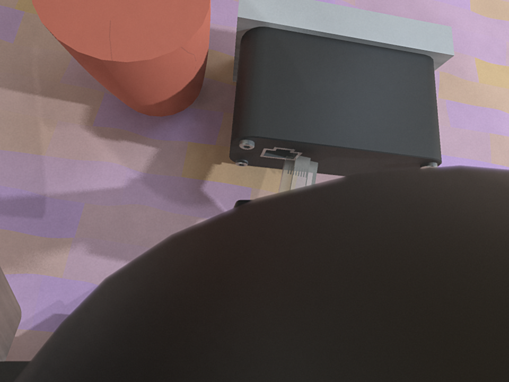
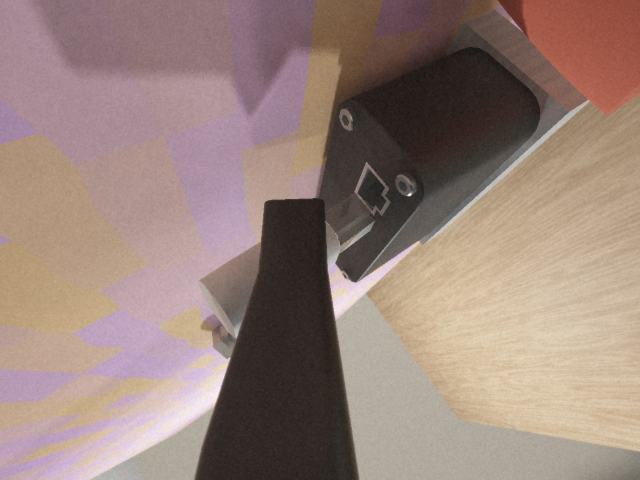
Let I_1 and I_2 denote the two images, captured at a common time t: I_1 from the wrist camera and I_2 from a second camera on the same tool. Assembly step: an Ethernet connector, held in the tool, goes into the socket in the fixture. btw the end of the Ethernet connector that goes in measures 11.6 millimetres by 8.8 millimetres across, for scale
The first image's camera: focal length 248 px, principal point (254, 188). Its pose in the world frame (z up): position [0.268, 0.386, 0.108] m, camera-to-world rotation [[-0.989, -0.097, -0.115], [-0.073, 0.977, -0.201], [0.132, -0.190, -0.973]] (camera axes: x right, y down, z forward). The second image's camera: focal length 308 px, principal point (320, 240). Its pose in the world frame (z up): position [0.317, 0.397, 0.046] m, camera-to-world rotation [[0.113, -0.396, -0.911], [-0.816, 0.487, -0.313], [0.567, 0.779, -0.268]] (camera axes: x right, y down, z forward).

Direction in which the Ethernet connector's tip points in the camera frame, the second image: [0.72, -0.50, 0.48]
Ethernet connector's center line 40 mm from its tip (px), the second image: (240, 294)

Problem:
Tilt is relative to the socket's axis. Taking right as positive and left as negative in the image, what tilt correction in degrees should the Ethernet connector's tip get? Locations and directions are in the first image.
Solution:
-7°

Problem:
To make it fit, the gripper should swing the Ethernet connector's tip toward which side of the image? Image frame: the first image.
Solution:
Left
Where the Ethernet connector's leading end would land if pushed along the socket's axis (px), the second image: (366, 208)
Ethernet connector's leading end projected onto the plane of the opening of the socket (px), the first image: (300, 155)
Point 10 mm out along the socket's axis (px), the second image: (340, 207)
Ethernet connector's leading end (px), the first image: (300, 162)
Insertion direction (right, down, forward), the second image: [0.82, -0.49, 0.31]

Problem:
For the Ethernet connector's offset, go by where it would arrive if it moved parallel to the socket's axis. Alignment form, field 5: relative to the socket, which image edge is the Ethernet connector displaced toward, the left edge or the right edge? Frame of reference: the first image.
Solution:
Right edge

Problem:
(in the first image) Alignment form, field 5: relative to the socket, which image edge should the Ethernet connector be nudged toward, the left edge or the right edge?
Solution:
Left edge
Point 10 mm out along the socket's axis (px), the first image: (278, 180)

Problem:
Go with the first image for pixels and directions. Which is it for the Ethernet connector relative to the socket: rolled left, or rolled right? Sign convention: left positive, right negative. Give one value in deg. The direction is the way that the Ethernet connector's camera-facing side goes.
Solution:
7

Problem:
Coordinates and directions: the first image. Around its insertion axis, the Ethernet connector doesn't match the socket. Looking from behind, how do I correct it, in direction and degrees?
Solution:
Clockwise by 7°

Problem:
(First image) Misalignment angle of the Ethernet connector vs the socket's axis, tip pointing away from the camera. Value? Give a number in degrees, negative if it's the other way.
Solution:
8

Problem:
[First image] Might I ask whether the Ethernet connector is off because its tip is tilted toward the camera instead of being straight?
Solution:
No
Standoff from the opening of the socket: 2.8 mm
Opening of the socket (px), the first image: (280, 154)
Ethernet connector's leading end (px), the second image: (359, 212)
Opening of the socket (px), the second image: (370, 190)
